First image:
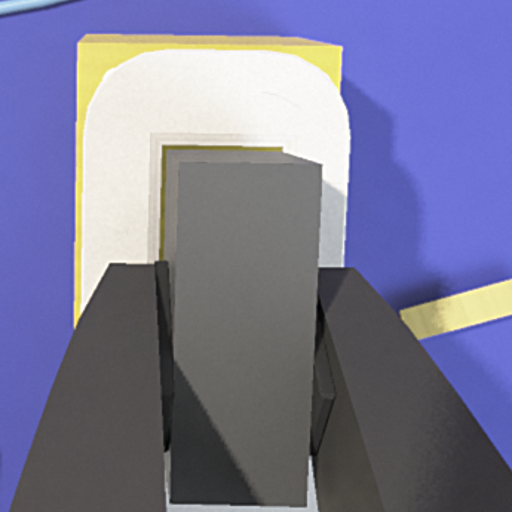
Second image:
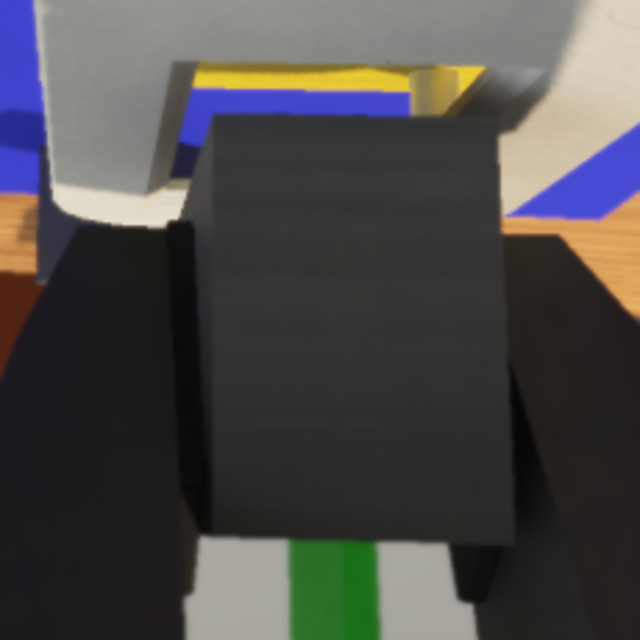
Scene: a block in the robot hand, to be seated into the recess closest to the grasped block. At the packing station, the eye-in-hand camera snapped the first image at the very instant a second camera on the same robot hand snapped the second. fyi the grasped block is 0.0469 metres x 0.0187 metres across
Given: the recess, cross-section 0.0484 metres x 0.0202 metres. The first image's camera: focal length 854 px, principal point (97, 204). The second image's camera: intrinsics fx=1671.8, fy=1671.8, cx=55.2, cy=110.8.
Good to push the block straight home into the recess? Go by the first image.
Yes. It's lined up and straight, so slide it straight in.
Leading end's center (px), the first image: (219, 292)
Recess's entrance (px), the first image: (218, 289)
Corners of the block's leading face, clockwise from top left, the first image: (166, 149), (282, 151), (271, 430), (159, 428)
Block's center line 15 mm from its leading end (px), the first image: (231, 315)
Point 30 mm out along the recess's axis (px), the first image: (245, 339)
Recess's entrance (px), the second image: (307, 150)
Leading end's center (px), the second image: (308, 182)
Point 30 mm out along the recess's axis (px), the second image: (312, 537)
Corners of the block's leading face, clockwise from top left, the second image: (213, 111), (498, 117), (376, 233), (174, 229)
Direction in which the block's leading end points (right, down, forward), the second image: [0.02, -0.97, 0.23]
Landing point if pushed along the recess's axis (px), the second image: (308, 150)
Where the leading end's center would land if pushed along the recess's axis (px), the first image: (217, 289)
